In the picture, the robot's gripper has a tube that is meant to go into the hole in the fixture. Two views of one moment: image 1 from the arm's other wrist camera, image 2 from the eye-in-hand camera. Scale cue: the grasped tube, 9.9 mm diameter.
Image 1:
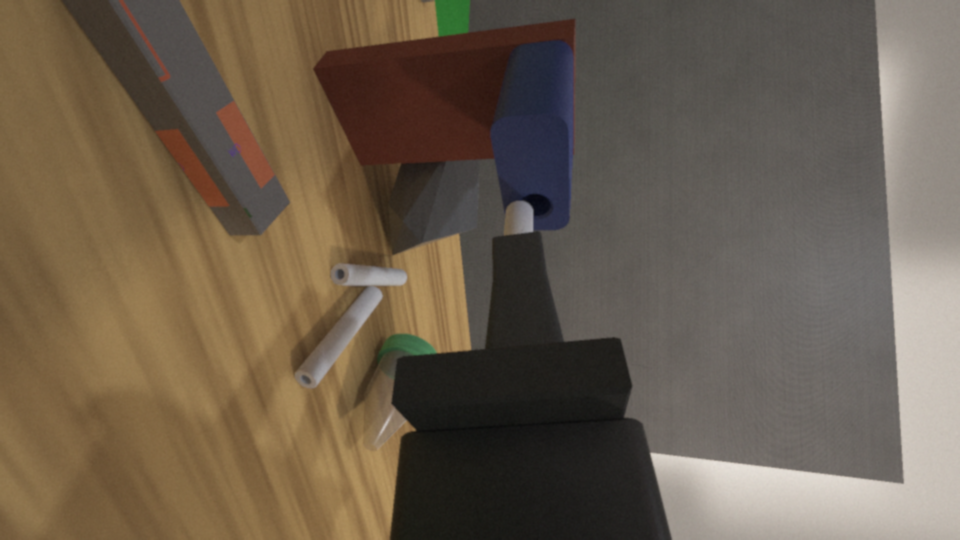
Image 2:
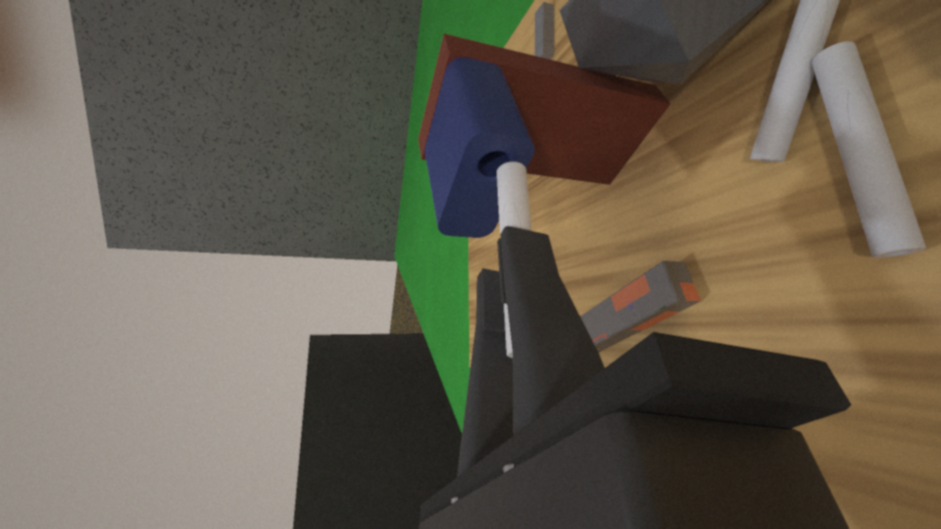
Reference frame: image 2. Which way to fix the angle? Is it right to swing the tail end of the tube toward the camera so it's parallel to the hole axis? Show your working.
If it were straight, the tube would be seen about 44° from end-on
It's seen about 51° from end-on
Its tail end leans 51 - 44 = 7° away from the camera, so its leading end points toward the camera
=> yes

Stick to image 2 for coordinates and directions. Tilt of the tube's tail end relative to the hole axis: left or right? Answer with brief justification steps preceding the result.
Leading end at (511, 171)
20 mm back along its center line: (515, 221)
If it were straight, that would be at (526, 214)
The difference has a component of 12.8 px left
At about 3.23 px/mm, that's 12.8 / 3.23 = 4.0 mm
Its tail end leans asin(4.0 / 20) = 12° that way, so its leading end points right
=> left

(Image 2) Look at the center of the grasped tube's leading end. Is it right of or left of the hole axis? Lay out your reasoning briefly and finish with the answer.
Leading end at (511, 171), hole at (494, 166)
Gap along the axis ≈ 2.3 mm
Pushed straight in, it lands at (509, 167)
Its miss has a component of 14.2 px right
Scale that way ≈ 2.98 px/mm
Offset = 14.2 / 2.98 = 4.8 mm
=> right

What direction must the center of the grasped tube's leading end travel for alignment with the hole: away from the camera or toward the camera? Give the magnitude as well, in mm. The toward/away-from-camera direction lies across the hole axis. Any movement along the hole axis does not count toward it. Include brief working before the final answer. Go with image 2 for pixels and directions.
Image 2: leading end at (511, 171), hole at (494, 166)
Image 1: leading end at (519, 212), hole at (535, 207)
Let g be the gap along the axis, d the offset away from image 2's camera, and s the offset to the right in image 2
s ≈ 4.8 mm
In image 2 it looks 3.6 mm out along the axis: 0.67 g + 0.74 d - 0.02 s = 3.6
In image 1 it looks 2.6 mm out along the axis: 0.69 g - 0.51 d + 0.51 s = 2.6
Solving: g = 2.3 mm, d = 2.9 mm
=> toward, 2.9 mm
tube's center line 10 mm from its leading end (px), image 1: (518, 228)
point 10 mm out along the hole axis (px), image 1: (532, 226)
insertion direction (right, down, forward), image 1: [0.17, -0.79, 0.59]
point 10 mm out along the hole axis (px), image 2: (501, 186)
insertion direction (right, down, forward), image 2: [-0.17, -0.80, 0.57]
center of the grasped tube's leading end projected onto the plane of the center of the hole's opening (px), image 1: (520, 208)

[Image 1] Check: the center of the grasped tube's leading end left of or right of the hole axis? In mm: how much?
left, 5.3 mm

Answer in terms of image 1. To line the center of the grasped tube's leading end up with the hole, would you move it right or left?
right

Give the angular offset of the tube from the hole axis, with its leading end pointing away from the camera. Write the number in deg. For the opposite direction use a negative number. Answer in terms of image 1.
12
